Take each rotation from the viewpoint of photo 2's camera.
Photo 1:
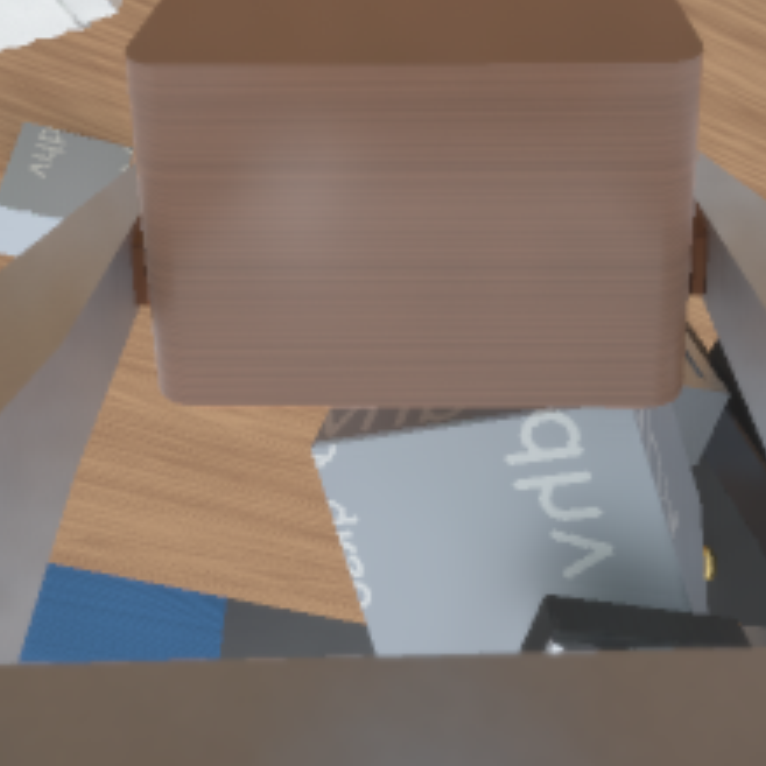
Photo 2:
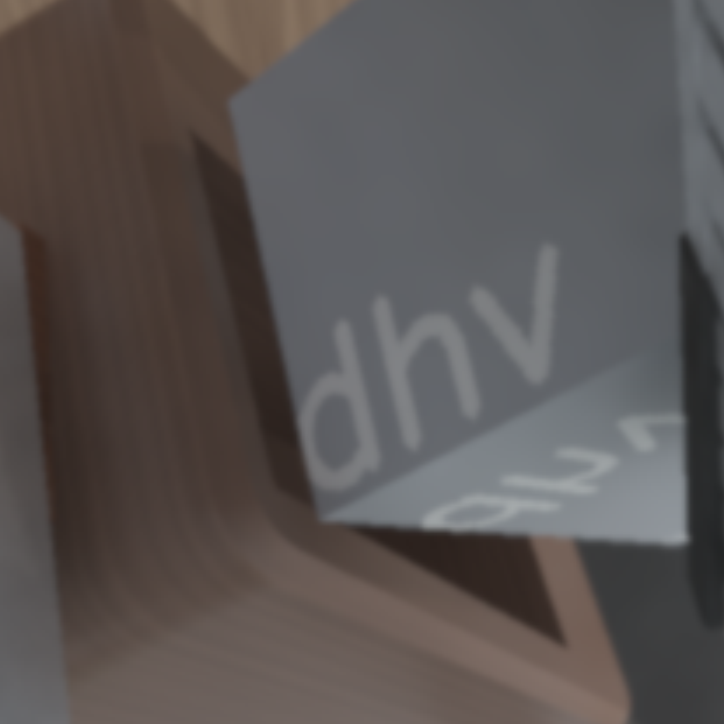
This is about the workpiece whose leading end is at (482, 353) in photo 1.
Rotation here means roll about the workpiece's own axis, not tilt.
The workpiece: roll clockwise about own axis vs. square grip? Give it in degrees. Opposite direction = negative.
-22
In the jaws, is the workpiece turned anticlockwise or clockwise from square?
Anticlockwise
